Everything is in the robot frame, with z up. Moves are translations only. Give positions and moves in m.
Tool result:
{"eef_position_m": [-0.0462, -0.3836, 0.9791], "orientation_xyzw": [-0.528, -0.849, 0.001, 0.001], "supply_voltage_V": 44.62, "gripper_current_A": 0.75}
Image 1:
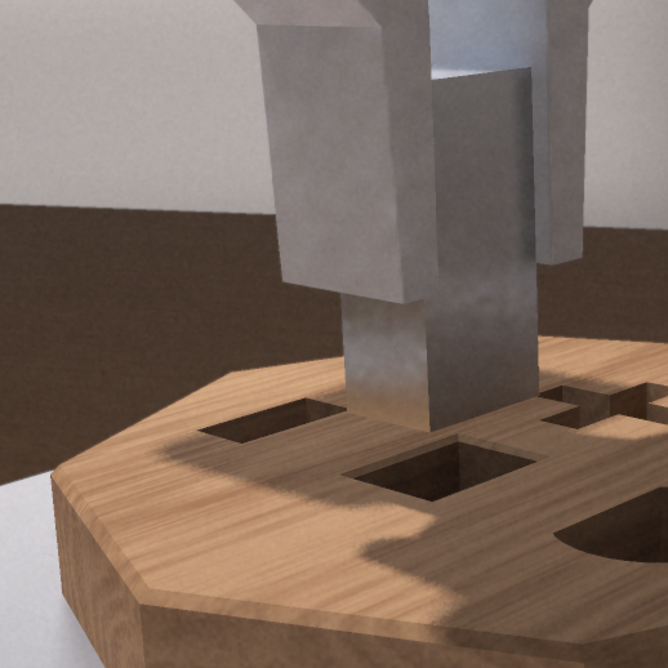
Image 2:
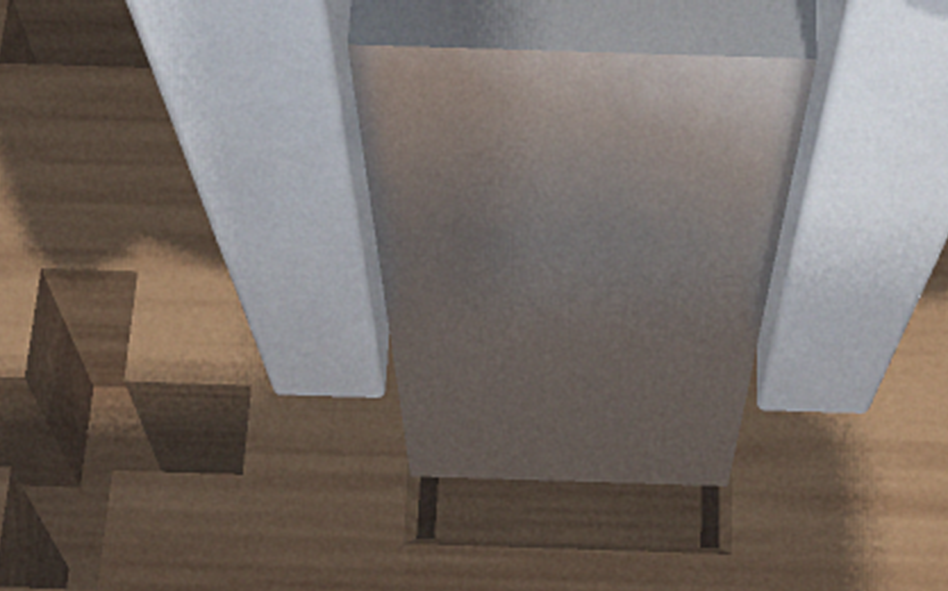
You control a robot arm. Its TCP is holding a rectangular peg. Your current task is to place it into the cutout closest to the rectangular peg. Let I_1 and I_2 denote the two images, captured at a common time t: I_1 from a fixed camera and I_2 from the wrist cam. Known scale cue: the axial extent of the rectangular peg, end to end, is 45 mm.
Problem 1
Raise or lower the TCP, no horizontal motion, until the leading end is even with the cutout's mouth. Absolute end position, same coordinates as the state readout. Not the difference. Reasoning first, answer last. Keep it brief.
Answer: Now at [-0.0462, -0.3836, 0.9791]
Move by [0.0000, 0.0000, -0.0089]
x: -0.0462 + 0.0000 = -0.0462
y: -0.3836 + 0.0000 = -0.3836
z: 0.9791 - 0.0089 = 0.9702
So: [-0.0462, -0.3836, 0.9702]

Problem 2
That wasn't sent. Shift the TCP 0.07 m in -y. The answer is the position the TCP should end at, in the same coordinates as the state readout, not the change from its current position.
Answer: [-0.0462, -0.4536, 0.9791]
